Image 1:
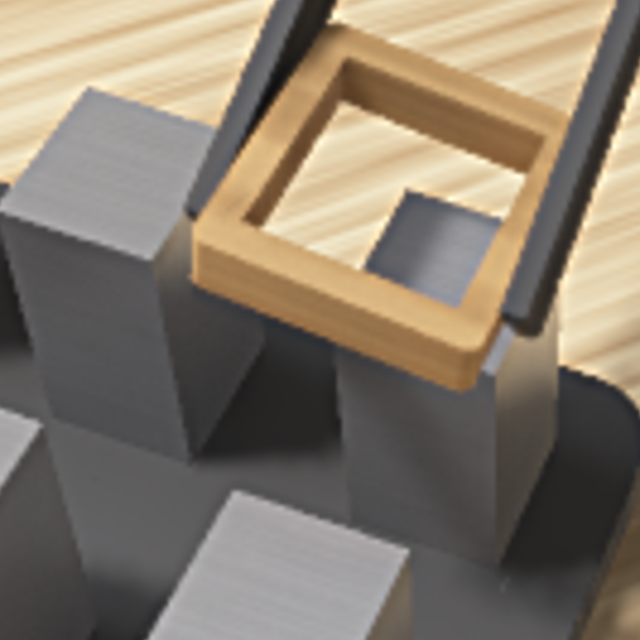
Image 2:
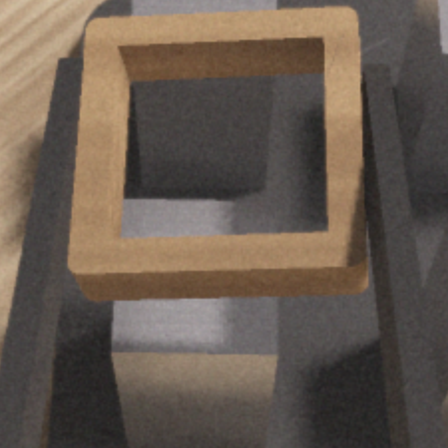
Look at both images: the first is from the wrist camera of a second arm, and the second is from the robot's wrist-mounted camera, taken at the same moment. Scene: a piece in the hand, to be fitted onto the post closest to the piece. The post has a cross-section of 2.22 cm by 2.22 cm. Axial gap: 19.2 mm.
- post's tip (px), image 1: (449, 278)
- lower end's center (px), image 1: (393, 222)
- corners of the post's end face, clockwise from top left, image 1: (406, 188), (562, 238), (495, 375), (330, 320)
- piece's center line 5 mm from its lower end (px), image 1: (396, 198)
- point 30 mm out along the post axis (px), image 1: (445, 132)
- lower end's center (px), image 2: (226, 167)
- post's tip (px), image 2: (196, 274)
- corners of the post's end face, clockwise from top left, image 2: (120, 198), (277, 201), (277, 355), (111, 352)
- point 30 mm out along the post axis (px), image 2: (195, 181)
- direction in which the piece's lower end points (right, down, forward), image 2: [0.11, 0.52, 0.85]
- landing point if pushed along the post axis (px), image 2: (225, 227)
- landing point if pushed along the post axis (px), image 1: (398, 313)
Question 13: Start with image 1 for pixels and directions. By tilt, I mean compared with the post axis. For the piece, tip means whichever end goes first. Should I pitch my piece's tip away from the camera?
No.
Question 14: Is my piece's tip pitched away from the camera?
Yes.
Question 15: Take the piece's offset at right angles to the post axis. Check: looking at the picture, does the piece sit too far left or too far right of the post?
Too far left
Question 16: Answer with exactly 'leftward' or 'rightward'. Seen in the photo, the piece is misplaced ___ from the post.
leftward
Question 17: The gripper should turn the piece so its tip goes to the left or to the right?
So the tip goes to the right.
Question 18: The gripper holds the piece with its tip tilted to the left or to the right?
The tip is tilted to the left.
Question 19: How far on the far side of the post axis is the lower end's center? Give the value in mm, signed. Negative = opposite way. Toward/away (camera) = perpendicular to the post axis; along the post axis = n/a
-5
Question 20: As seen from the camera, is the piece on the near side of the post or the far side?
near
